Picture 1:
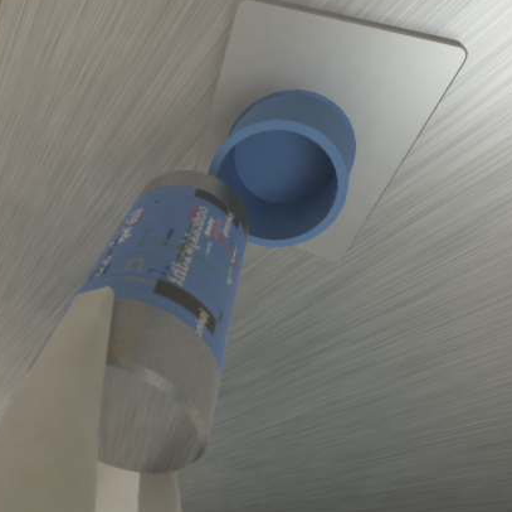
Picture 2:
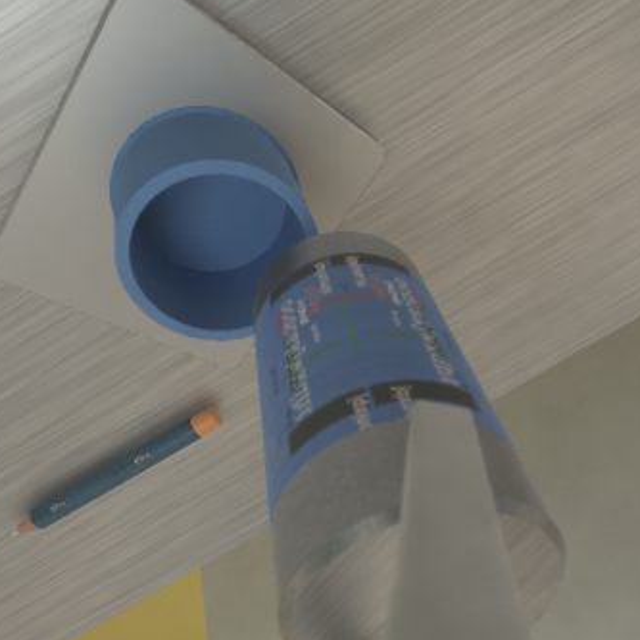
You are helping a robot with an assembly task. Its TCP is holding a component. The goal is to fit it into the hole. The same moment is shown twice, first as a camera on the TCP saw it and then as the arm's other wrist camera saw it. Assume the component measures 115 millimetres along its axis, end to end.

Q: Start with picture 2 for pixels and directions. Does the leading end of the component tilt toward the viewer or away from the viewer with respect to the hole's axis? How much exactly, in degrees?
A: Away, 4.6°

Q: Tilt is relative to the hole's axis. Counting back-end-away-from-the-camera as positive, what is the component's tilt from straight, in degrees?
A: -4.6 degrees

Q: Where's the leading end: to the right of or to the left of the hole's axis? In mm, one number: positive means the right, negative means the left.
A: 32

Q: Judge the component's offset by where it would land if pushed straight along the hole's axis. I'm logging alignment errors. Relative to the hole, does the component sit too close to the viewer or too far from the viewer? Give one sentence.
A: It sits too far from the viewer.

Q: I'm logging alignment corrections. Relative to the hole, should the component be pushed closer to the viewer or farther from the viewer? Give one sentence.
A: It should be pushed closer to the viewer.

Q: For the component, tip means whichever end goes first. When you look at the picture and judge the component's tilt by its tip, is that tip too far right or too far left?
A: The tip is too far right.

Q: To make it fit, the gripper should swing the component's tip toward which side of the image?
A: Left
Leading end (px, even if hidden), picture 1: (189, 223)
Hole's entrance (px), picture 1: (272, 189)
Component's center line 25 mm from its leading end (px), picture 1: (178, 251)
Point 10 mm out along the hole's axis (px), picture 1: (269, 197)
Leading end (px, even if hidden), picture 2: (341, 311)
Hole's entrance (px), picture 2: (223, 258)
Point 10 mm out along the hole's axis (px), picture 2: (226, 273)
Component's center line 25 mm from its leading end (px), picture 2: (353, 352)
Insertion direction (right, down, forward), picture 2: [-0.32, -0.63, 0.71]
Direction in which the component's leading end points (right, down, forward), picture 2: [-0.23, -0.60, 0.77]
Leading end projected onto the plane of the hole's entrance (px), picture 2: (320, 264)
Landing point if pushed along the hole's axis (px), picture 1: (207, 195)
